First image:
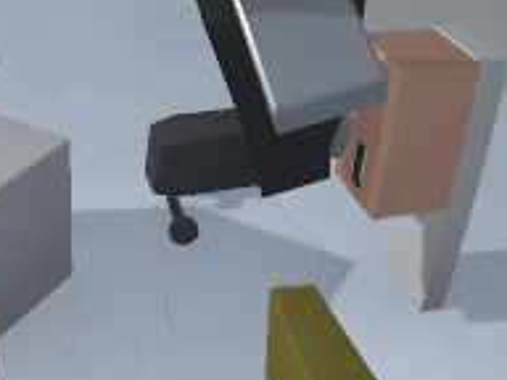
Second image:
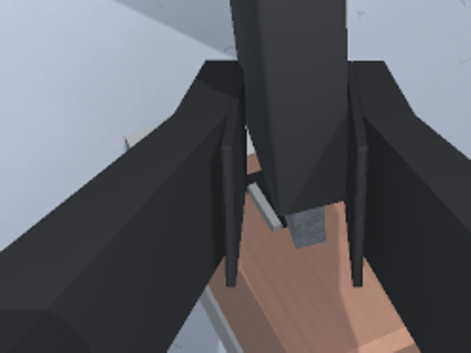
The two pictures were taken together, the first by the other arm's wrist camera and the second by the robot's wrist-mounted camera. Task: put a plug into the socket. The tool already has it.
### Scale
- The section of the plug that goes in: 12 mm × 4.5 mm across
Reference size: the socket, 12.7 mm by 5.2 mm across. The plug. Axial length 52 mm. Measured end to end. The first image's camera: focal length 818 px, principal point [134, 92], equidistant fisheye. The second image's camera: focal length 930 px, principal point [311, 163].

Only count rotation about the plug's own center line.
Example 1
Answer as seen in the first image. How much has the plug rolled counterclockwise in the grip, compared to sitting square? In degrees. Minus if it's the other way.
+16
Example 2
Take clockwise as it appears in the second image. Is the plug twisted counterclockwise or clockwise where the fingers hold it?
counterclockwise
